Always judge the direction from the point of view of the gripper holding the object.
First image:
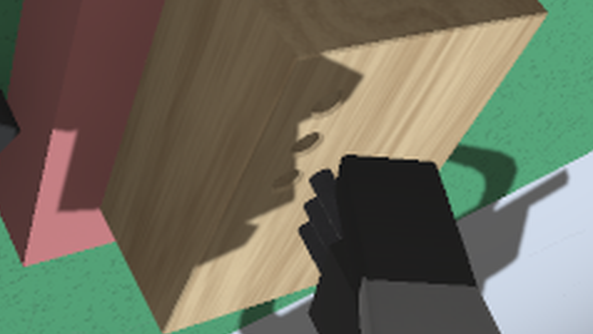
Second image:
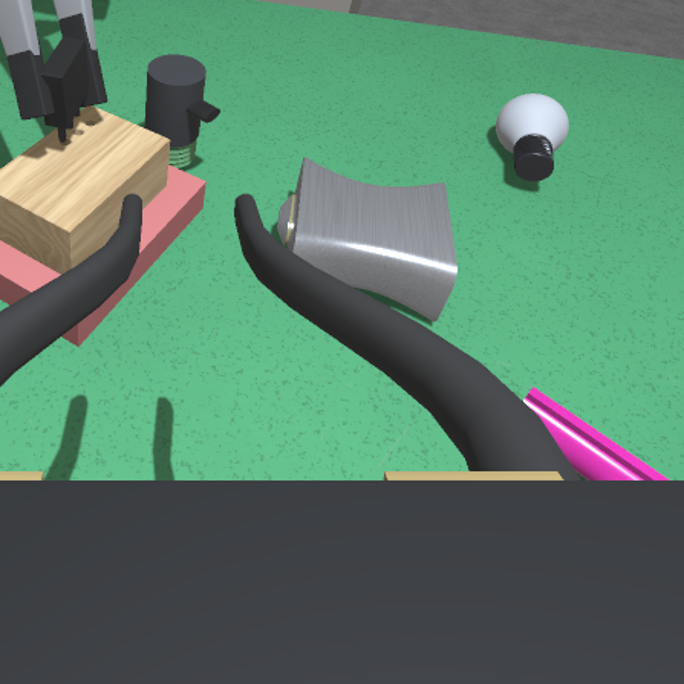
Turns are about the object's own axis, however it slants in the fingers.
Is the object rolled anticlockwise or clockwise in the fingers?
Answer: anticlockwise
